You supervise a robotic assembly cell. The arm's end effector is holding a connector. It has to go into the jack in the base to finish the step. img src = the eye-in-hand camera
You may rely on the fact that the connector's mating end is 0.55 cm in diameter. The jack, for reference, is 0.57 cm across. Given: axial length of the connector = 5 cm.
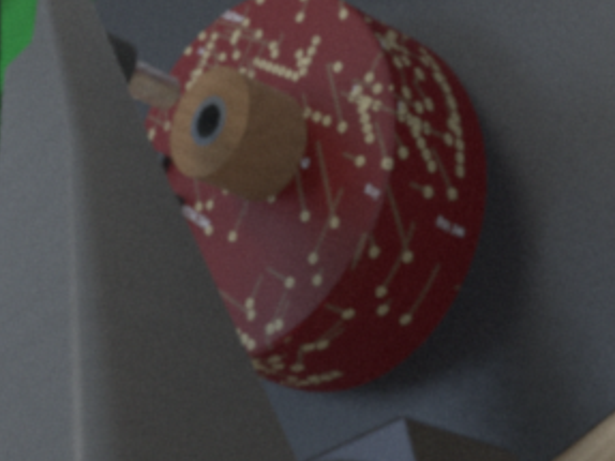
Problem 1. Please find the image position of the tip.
(172, 95)

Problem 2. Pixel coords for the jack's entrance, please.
(208, 120)

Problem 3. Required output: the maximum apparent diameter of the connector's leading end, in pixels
24

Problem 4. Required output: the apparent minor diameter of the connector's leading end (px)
14

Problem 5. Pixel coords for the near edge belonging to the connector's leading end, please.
(178, 98)

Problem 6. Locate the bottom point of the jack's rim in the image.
(201, 137)

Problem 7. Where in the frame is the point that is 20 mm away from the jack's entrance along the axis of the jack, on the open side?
(107, 75)

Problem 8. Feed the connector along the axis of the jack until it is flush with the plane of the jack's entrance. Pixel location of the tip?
(197, 107)

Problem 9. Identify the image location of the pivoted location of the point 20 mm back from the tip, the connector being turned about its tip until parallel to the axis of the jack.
(70, 49)

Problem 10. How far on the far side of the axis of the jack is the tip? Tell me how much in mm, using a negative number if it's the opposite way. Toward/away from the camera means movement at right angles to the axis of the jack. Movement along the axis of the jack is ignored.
4

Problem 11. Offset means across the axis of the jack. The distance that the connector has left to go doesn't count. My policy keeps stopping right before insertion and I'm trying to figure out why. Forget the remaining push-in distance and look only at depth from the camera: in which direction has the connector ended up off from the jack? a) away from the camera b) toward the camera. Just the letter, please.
a

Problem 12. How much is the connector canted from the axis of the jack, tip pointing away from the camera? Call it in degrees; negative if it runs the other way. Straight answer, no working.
0

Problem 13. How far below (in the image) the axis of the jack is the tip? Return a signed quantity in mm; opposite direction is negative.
-1
